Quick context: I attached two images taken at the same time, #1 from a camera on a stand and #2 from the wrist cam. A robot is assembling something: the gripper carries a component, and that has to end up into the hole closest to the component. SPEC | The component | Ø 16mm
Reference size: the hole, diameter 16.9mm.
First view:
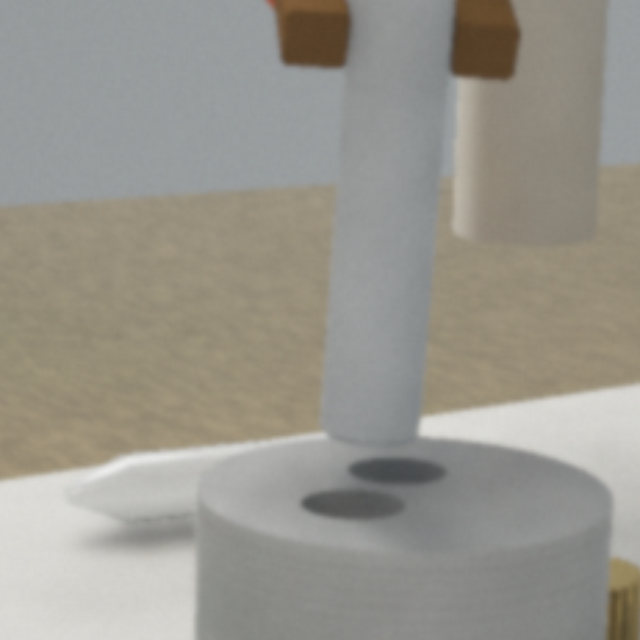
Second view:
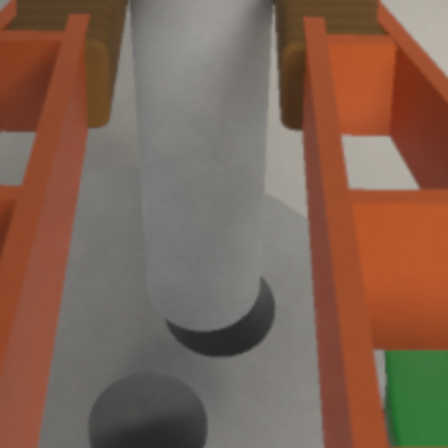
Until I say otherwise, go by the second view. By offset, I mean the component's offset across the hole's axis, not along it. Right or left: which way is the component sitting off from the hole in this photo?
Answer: left
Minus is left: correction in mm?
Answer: 2.5 mm
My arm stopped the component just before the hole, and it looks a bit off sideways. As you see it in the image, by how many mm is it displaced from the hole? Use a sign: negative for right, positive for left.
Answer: +2.5 mm
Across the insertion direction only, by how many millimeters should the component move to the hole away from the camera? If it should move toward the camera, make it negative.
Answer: +3.0 mm
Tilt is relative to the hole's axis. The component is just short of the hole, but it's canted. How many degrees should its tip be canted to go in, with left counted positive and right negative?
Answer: +2°
